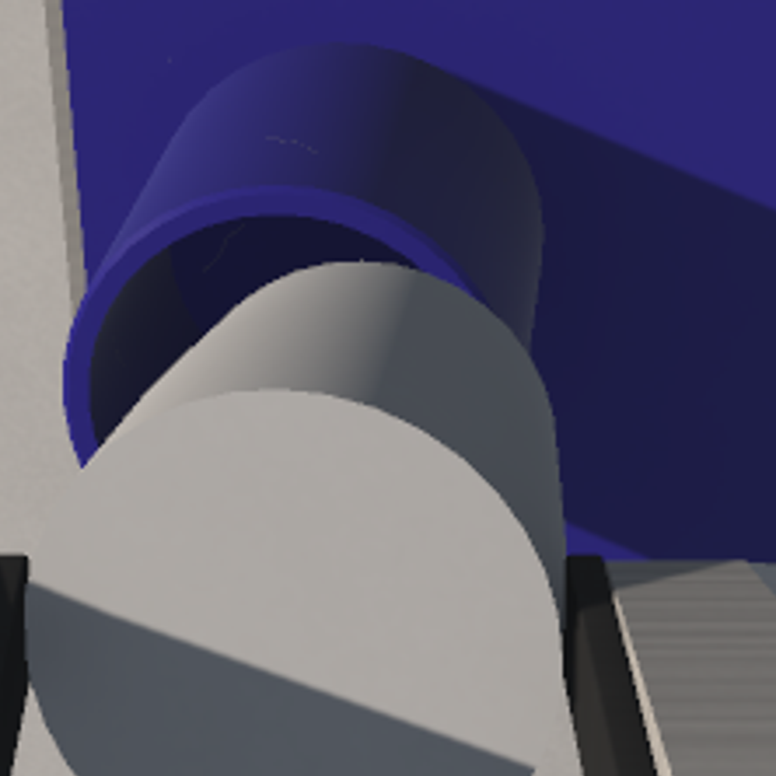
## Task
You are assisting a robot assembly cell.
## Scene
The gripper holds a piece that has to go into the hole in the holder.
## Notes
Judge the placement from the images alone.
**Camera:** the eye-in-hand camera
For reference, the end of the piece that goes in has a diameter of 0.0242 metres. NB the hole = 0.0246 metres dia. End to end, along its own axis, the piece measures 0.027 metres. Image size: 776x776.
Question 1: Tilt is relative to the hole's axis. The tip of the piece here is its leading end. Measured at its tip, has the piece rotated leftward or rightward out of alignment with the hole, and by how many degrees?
Rightward, 2°
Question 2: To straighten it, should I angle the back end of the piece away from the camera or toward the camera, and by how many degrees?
Away from the camera, 4 degrees
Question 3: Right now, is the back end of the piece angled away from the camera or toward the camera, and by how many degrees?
Toward the camera, 4 degrees
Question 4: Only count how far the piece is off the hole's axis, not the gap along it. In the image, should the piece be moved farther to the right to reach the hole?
No
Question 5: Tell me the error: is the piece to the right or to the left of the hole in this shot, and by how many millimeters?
To the right, 5.1 millimeters
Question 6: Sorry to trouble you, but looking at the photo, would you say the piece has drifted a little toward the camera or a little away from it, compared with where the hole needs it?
toward
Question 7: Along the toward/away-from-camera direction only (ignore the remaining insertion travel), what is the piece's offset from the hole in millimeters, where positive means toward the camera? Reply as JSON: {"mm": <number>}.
{"mm": 3.9}
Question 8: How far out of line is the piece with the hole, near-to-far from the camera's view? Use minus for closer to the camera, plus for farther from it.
-3.9 mm
